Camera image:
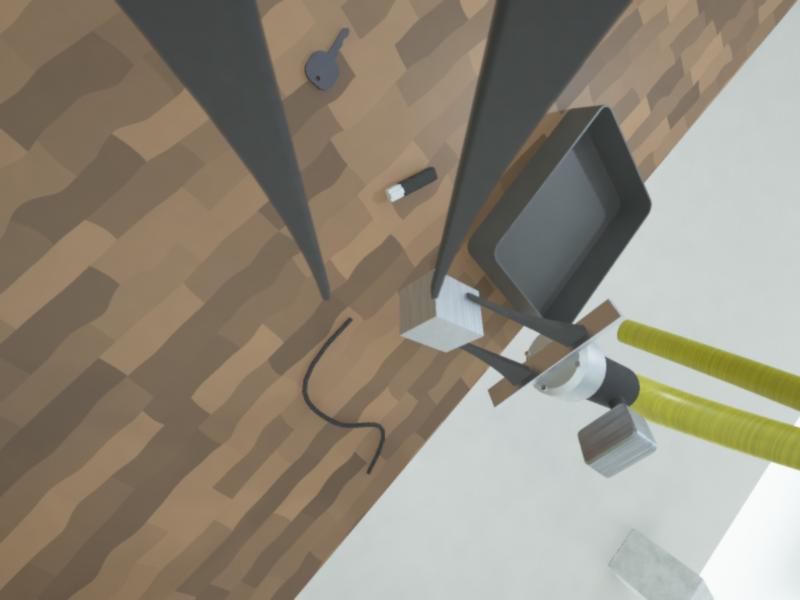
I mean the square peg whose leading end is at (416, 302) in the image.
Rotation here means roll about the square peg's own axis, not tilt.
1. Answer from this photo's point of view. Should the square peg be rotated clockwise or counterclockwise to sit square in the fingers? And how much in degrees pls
17° counterclockwise
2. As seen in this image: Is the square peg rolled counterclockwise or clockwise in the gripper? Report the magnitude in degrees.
17° clockwise
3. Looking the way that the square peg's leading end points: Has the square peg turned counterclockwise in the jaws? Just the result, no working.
yes
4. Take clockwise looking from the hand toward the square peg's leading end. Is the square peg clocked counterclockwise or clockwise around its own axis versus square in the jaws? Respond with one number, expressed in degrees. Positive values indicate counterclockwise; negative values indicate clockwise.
17
